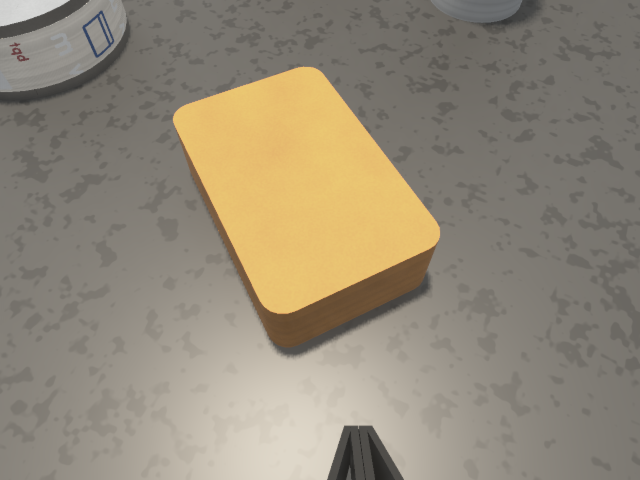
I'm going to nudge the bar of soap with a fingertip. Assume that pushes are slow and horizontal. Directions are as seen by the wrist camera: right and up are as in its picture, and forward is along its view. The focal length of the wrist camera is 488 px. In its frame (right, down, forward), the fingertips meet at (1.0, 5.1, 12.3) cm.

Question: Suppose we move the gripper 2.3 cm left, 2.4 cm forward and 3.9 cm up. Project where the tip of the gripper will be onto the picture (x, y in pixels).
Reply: (274, 280)

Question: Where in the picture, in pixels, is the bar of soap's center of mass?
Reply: (297, 194)

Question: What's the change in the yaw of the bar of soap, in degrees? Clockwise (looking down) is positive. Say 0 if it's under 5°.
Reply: 9
